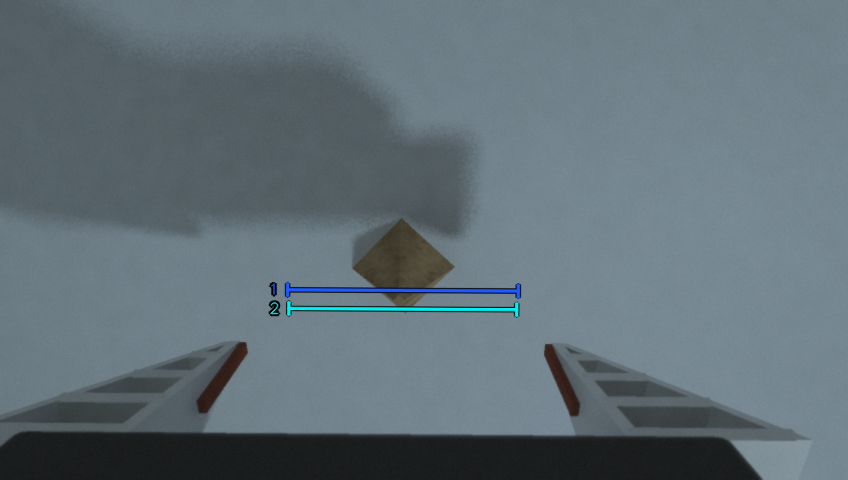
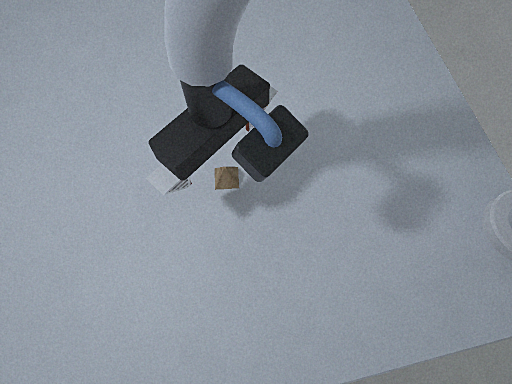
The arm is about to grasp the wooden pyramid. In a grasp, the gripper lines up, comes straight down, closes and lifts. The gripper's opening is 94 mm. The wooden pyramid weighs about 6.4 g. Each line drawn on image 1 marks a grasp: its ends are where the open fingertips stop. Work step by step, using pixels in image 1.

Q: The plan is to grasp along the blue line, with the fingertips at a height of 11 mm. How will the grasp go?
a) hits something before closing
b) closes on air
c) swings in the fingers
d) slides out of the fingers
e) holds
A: Open fingertips: [287, 289] and [518, 291]
Way in: clear.
The fingers overlap it by 16 mm from their tips.
They meet a corner or a slope.
That's too steep for friction to hold.
Answer: d
